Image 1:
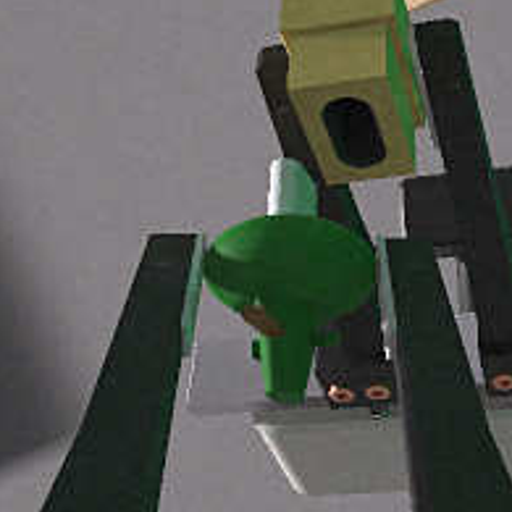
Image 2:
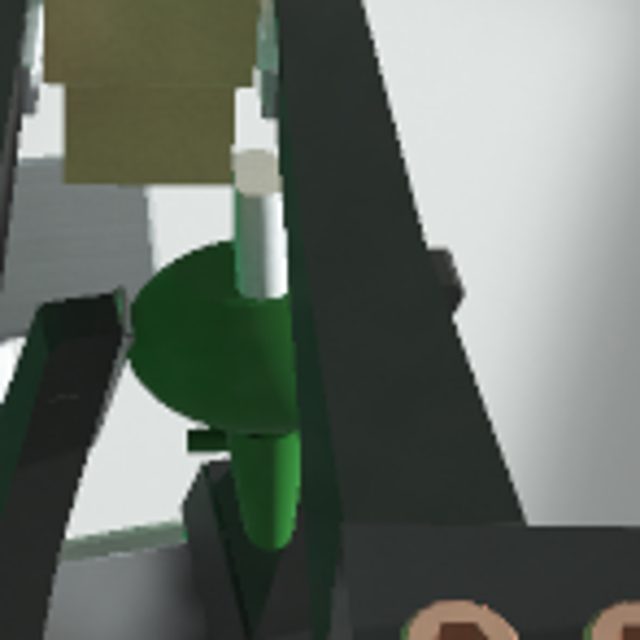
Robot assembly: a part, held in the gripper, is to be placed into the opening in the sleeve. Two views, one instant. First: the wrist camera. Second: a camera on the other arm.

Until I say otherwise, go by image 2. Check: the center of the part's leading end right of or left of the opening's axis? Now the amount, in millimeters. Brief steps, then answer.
Leading end at (257, 171), opening at (149, 114)
Gap along the axis ≈ 4.3 mm
Pushed straight in, it lands at (259, 132)
Its miss has a component of 110.4 px right
Scale that way ≈ 10.53 px/mm
Offset = 110.4 / 10.53 = 10.5 mm
Answer: 10.5 mm right
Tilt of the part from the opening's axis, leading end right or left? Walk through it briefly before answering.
Leading end at (257, 171)
30 mm back along its center line: (266, 470)
If it were straight, that would be at (244, 427)
The difference has a component of 20.5 px right
At about 10.05 px/mm, that's 20.5 / 10.05 = 2.0 mm
Its tail end leans asin(2.0 / 30) = 4° that way, so its leading end points left
Answer: Left
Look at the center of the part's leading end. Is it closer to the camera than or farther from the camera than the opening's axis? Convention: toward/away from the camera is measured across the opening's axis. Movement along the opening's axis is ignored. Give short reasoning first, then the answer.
Leading end at (257, 171), opening at (149, 114)
Gap along the axis ≈ 4.3 mm
Pushed straight in, it lands at (259, 132)
Its miss has a component of 14.6 px closer to the camera
Scale that way ≈ 5.53 px/mm
Offset = 14.6 / 5.53 = 2.6 mm
Answer: Closer
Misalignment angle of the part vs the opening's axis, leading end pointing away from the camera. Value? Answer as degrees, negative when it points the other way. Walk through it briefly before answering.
Leading end at (257, 171)
30 mm back along its center line: (266, 470)
If it were straight, that would be at (244, 427)
The difference has a component of 50.0 px closer to the camera
At about 7.08 px/mm, that's 50.0 / 7.08 = 7.1 mm
Its tail end leans asin(7.1 / 30) = 14° that way, so its leading end points farther from the camera
Answer: +14
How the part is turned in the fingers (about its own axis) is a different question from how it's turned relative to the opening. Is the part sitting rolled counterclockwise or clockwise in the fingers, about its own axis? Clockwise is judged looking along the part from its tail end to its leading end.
Counterclockwise
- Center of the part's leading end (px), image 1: (294, 175)
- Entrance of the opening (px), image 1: (354, 134)
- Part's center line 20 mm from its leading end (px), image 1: (289, 297)
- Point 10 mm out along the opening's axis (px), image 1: (353, 185)
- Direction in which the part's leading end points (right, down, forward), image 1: [0.03, -0.93, 0.36]
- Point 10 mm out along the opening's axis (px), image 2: (147, 203)
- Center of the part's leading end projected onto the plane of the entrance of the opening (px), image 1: (296, 154)
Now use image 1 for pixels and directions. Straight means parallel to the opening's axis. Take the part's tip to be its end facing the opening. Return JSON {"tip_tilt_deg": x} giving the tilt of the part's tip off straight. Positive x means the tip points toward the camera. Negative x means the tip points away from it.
{"tip_tilt_deg": 14}
